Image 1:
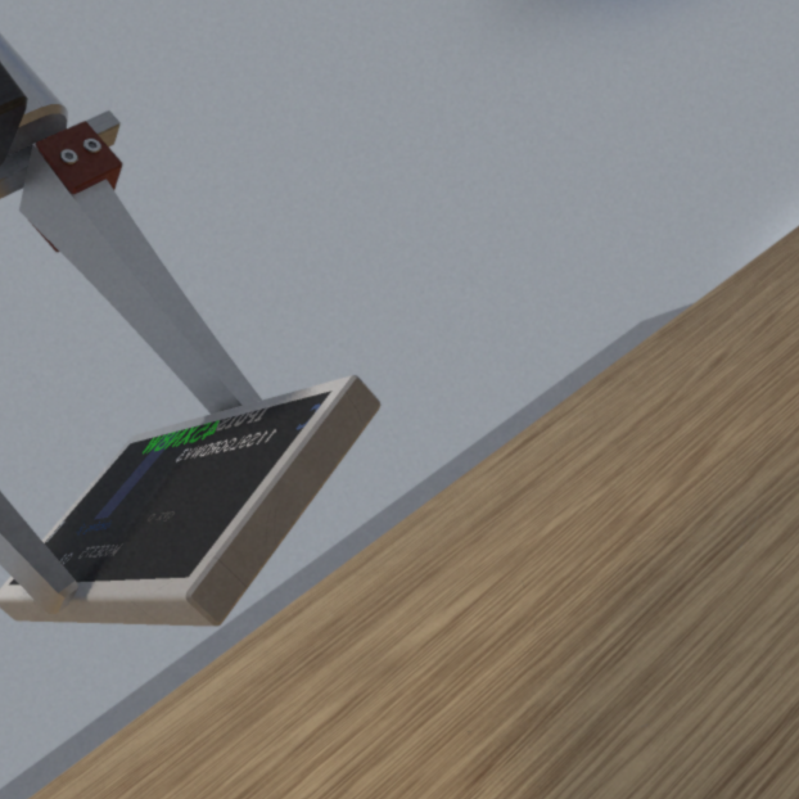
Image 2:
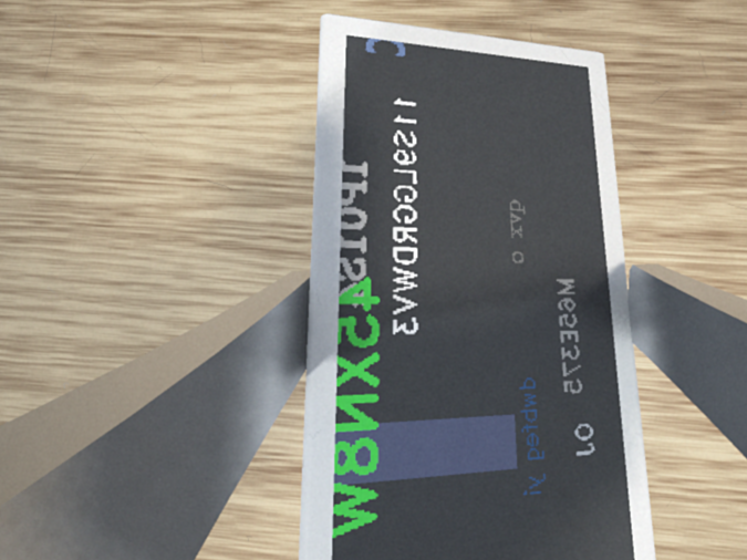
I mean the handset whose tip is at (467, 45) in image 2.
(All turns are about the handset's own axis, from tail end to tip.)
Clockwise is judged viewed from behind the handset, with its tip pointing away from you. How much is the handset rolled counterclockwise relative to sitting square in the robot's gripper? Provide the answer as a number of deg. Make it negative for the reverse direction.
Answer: -15
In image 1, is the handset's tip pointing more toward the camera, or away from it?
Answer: toward
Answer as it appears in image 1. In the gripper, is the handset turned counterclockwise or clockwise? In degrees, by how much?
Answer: counterclockwise, 15 degrees
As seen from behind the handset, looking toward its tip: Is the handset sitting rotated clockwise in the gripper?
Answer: yes
